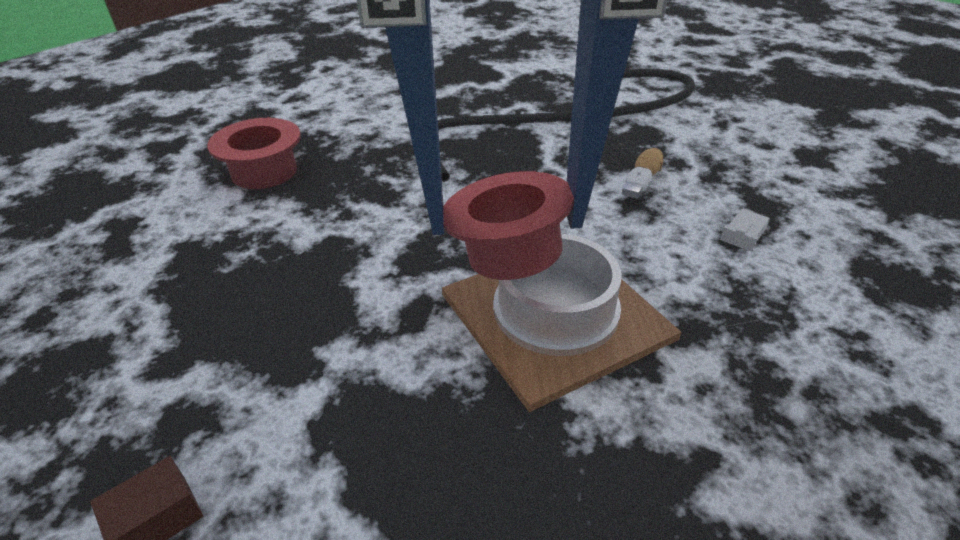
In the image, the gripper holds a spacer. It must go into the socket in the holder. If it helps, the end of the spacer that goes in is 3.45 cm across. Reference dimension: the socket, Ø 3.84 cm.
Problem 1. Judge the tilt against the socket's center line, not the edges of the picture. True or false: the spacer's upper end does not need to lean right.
false

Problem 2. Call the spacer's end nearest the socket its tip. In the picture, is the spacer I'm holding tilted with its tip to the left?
No

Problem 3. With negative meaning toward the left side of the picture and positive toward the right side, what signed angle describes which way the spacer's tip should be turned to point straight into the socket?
-10.7°

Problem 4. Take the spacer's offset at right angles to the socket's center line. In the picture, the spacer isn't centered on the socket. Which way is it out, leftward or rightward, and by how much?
Leftward, 16.5 mm

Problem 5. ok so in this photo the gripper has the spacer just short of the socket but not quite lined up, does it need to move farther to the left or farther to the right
farther to the right

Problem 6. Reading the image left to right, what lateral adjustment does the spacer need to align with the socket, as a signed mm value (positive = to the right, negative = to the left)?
+16.5 mm

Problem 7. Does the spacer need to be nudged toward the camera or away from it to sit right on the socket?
Toward it

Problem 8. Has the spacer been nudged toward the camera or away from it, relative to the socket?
Away from it

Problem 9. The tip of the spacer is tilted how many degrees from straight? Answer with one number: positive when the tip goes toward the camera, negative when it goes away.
+4.6°

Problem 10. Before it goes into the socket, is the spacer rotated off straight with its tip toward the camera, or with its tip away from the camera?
It's rotated with its tip toward the camera.
